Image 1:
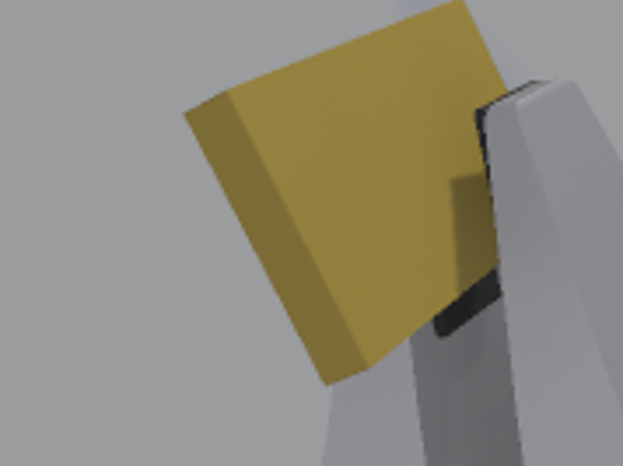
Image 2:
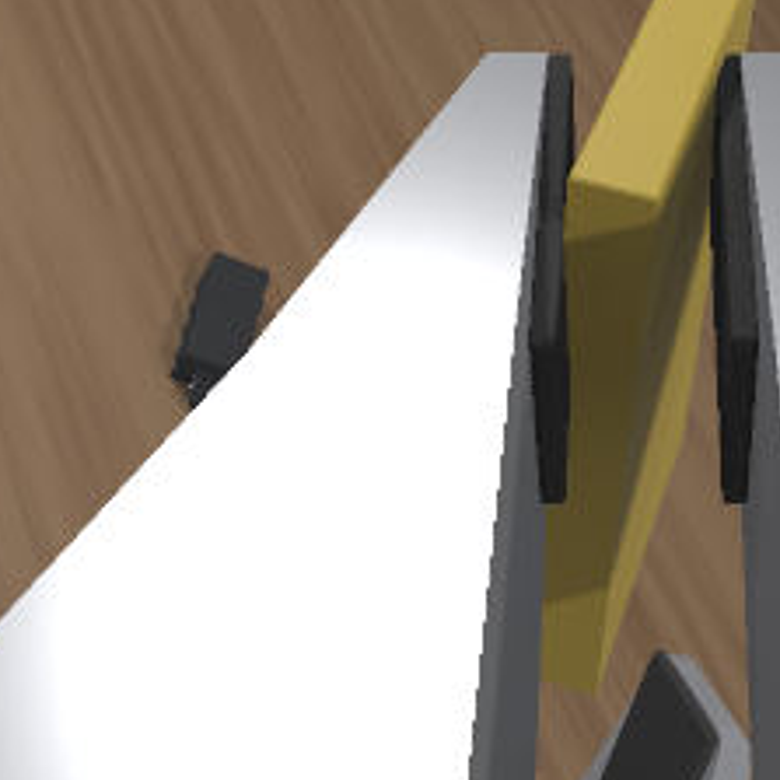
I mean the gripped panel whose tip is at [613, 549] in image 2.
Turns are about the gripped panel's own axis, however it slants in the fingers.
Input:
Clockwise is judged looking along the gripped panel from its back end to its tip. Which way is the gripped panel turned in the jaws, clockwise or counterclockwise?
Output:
Clockwise
